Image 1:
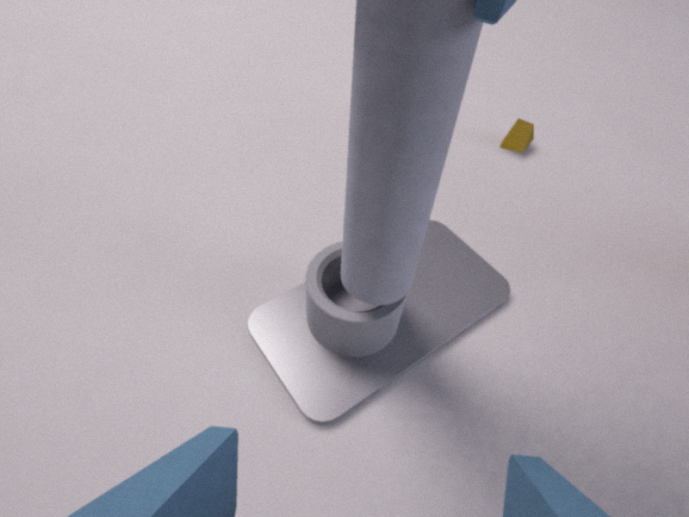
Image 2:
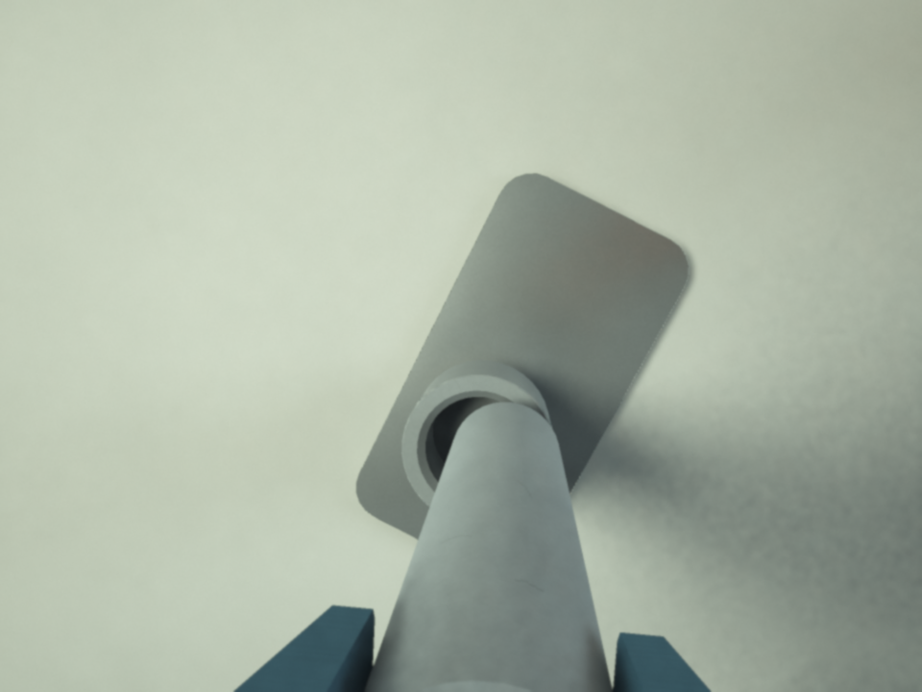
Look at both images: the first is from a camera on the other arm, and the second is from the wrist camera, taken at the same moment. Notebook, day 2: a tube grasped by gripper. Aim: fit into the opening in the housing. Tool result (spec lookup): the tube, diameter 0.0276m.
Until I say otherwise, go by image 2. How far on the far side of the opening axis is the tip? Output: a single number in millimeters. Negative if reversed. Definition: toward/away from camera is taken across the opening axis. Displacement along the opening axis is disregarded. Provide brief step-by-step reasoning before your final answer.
Image 2: tip at x=505, y=454, opening at x=477, y=451
Image 1: tip at x=376, y=275, opening at x=357, y=277
Let g be the gap along the axis, d the offset away from image 2's camera, and s the offset to the right in image 2
s ≈ 7.2 mm
In image 2 it looks -0.4 mm out along the axis: 0.27 g + 0.96 d - 0.07 s = -0.4
In image 1 it looks 2.0 mm out along the axis: 0.61 g - 0.71 d - 0.35 s = 2.0
Solving: g = 5.7 mm, d = -1.5 mm
Answer: -1.5
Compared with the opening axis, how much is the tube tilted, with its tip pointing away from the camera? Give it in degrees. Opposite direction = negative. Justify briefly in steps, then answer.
If it were straight, the tube would be seen about 16° from end-on
It's seen about 16° from end-on
Its rear end leans 16 - 16 = 0°
Answer: 0
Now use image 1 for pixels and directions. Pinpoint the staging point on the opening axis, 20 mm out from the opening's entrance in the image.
x=361, y=244
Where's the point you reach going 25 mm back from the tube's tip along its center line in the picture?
x=384, y=230
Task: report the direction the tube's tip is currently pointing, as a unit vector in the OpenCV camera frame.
[-0.05, 0.63, 0.77]
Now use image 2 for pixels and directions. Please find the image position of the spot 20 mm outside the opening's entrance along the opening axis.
x=473, y=474
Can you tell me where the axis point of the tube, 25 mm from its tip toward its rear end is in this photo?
x=503, y=487
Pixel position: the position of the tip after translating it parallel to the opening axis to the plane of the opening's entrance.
x=505, y=448
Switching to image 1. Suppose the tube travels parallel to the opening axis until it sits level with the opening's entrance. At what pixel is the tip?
x=375, y=283
